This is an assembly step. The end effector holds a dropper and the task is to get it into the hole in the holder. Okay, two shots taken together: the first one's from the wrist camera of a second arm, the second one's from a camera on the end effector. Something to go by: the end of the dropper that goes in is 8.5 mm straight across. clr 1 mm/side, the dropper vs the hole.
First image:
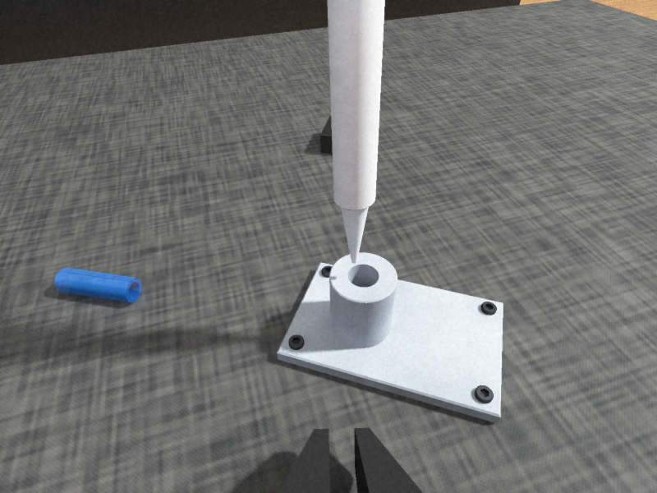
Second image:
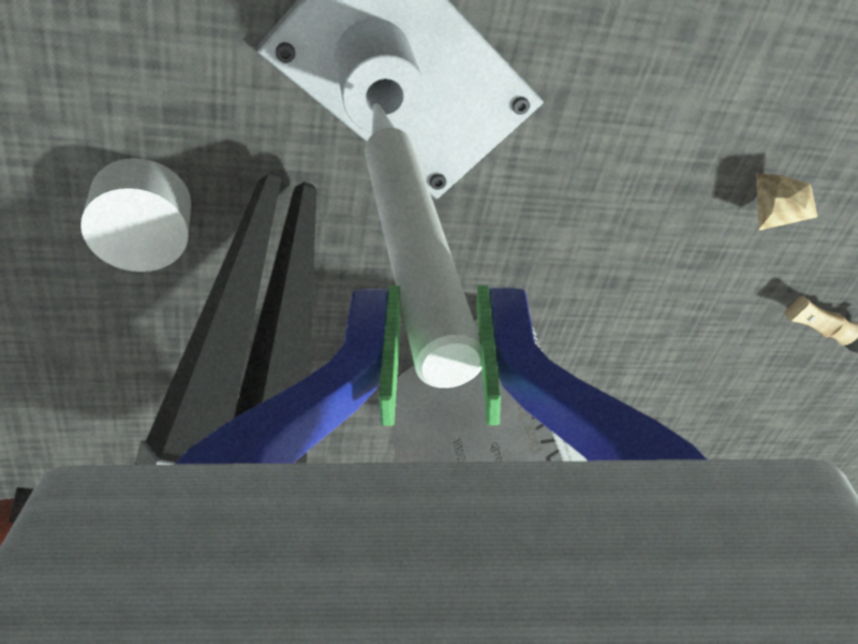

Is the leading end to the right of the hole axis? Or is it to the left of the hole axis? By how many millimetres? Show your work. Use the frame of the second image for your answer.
Leading end at [376, 106], hole at [384, 97]
Gap along the axis ≈ 7.1 mm
Pushed straight in, it lands at [373, 94]
Its miss has a component of 10.5 px to the left
Scale that way ≈ 3.74 px/mm
Offset = 10.5 / 3.74 = 2.8 mm
So: left, 2.8 mm
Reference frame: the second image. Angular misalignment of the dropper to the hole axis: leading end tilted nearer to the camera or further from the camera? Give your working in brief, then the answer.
If it were straight, the dropper would be seen about 27° from end-on
It's seen about 25° from end-on
Its tail end leans 27 - 25 = 2° nearer to the camera, so its leading end points further from the camera
So: further
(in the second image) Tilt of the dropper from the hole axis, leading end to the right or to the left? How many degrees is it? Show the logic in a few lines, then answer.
Leading end at [376, 106]
50 mm back along its center line: [405, 205]
If it were straight, that would be at [404, 214]
The difference has a component of 2.6 px to the right
At about 4.7 px/mm, that's 2.6 / 4.7 = 0.6 mm
Its tail end leans asin(0.6 / 50) = 1° that way, so its leading end points to the left
So: left, 1 degree
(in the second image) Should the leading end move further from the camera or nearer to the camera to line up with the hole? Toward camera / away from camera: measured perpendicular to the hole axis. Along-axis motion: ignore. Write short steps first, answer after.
The second image: leading end at [376, 106], hole at [384, 97]
The first image: leading end at [354, 261], hole at [363, 275]
Let g be the gap along the axis, d the offset away from the second image's camera, and s the offset to the right in the second image
s ≈ -2.8 mm
In the second image it looks 1.6 mm out along the axis: 0.45 g + 0.89 d + 0.01 s = 1.6
In the first image it looks 4.2 mm out along the axis: 0.68 g - 0.51 d + 0.53 s = 4.2
Solving: g = 7.1 mm, d = -1.7 mm
So: further
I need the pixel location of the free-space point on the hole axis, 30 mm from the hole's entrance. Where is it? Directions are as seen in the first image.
[367, 203]
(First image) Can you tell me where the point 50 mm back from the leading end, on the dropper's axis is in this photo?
[355, 109]
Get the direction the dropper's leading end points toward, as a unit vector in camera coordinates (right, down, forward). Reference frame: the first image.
[0.04, 0.75, 0.66]
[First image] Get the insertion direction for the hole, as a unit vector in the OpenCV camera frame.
[0.02, 0.73, 0.69]
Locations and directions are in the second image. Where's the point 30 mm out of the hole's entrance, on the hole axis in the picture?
[400, 153]
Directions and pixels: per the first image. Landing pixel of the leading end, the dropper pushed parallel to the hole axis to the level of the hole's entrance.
[353, 276]
